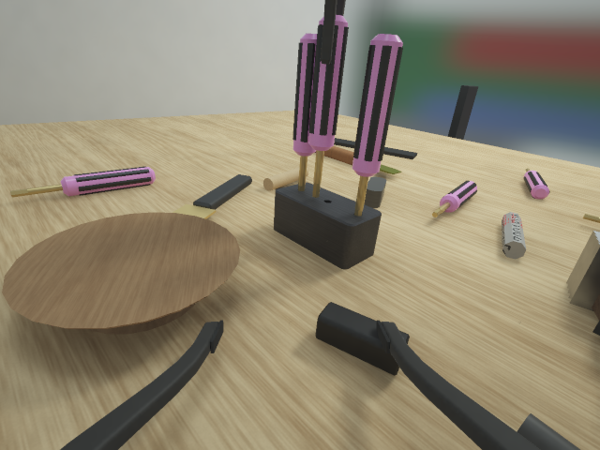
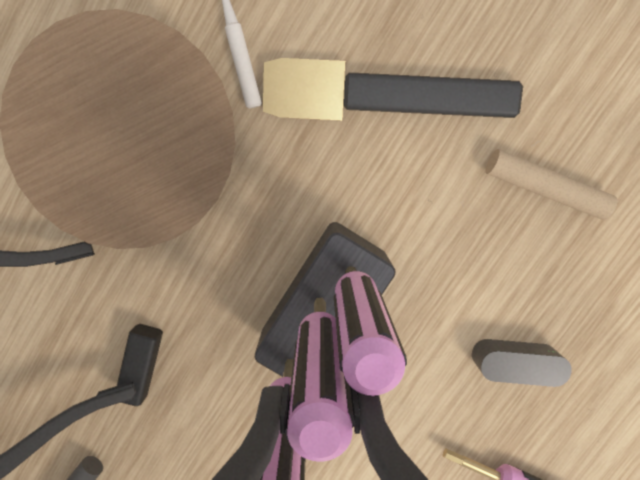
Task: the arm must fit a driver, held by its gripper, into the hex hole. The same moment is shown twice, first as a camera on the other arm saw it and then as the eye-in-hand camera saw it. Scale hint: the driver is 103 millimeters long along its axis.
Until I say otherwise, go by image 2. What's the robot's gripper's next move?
Twist the driver 9 degrees clockwise, as seen from its back end. Move the driver 8.4 mm further from the camera. Then slide it straight in.
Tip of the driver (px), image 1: [315, 196]
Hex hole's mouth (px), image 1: [327, 201]
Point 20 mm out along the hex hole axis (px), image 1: [331, 172]
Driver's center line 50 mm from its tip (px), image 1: [323, 119]
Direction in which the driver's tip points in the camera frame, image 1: [-0.07, 0.90, 0.44]
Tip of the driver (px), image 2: [320, 302]
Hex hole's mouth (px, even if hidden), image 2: [320, 318]
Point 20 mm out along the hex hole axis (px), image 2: [320, 335]
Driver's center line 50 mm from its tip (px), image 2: [320, 348]
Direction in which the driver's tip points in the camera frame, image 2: [0.00, -0.19, 0.98]
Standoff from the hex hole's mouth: 2.2 mm
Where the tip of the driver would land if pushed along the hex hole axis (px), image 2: [320, 300]
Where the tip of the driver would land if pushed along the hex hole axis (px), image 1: [315, 199]
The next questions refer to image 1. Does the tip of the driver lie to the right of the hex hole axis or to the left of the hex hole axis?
Left
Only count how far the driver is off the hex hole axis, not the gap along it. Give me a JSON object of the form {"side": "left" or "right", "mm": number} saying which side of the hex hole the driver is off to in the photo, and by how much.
{"side": "left", "mm": 8.3}
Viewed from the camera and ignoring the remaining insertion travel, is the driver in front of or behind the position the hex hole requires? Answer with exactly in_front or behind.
behind
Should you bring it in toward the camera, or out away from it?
In toward the camera
